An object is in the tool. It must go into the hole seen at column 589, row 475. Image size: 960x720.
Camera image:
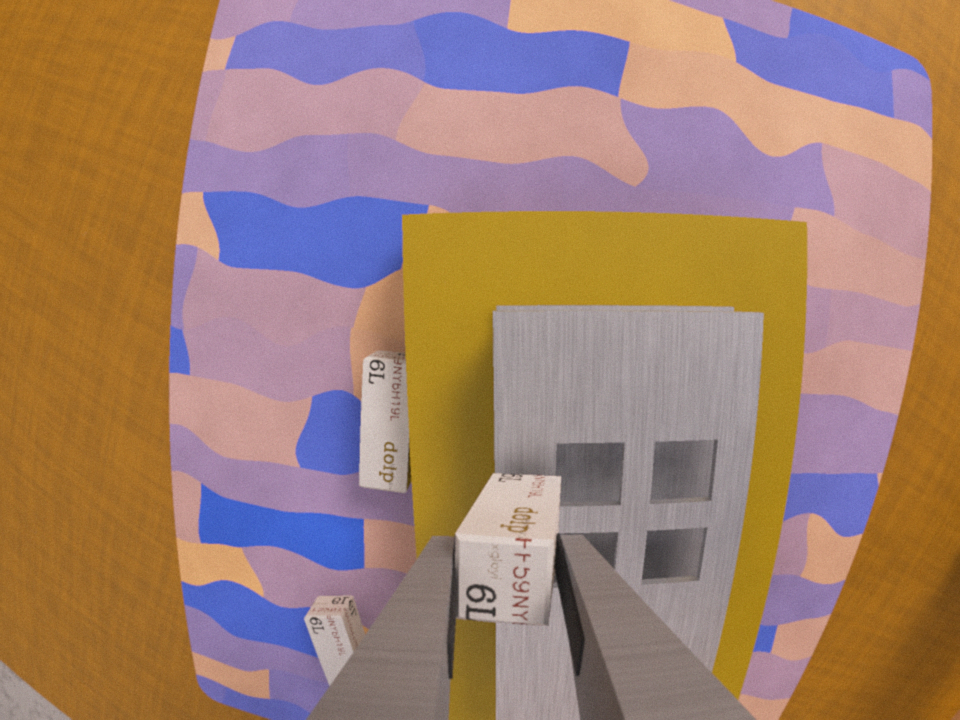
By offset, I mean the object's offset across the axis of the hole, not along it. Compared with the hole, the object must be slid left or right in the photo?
Right
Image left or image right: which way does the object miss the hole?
Image left
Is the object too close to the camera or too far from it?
Too far
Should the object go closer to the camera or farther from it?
Closer
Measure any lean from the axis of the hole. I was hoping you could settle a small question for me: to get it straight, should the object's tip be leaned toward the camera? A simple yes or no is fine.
Yes
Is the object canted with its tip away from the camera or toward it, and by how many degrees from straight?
Tip away from the camera, 8°
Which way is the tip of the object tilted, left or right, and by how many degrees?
Right, 4 degrees
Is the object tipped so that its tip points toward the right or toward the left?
Its tip points toward the right.
